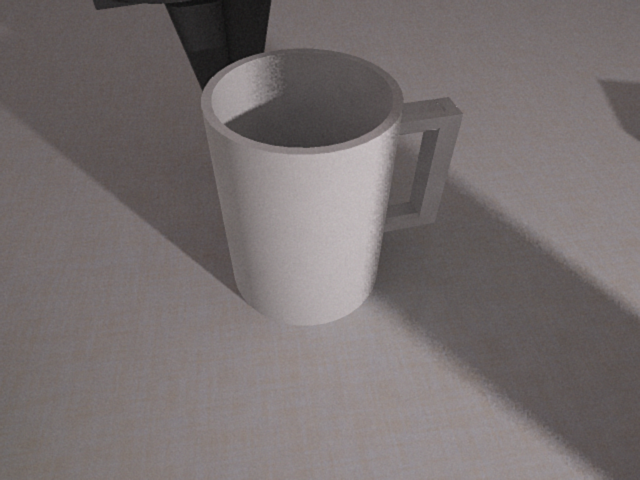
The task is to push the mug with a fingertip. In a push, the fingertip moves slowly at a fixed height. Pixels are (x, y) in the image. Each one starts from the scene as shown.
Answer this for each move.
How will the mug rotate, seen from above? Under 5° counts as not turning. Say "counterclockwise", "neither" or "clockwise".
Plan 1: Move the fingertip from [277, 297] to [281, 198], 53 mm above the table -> clockwise
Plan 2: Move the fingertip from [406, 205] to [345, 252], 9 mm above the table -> clockwise
